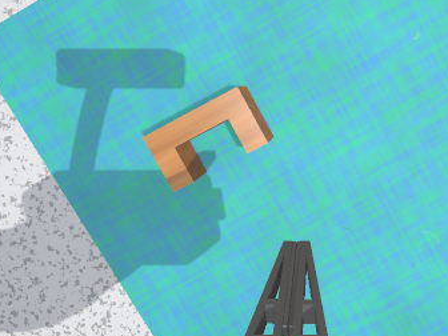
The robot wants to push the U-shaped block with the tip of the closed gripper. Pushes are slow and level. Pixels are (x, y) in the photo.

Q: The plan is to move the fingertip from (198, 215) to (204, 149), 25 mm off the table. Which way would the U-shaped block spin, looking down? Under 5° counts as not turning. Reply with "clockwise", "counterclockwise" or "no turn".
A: no turn
